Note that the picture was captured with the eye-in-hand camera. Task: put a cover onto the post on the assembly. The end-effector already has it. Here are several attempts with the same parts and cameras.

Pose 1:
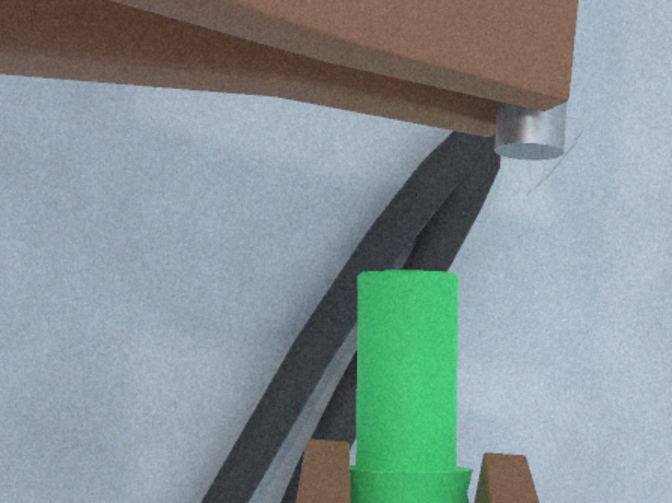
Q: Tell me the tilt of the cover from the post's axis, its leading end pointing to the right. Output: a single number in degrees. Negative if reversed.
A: -3
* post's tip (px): (529,151)
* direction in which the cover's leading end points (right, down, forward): [0.01, -1.00, -0.02]
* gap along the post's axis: 8.4 mm

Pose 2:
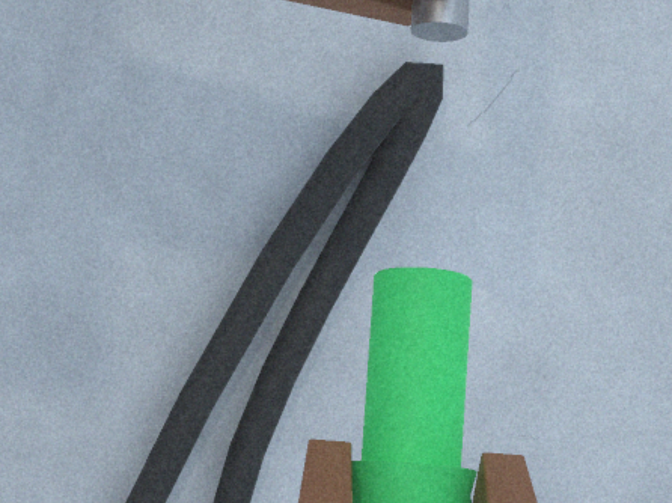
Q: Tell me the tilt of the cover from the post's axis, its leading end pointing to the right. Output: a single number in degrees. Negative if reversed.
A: 0
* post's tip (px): (439,32)
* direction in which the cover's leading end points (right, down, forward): [0.07, -0.99, 0.11]
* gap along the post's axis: 29.4 mm
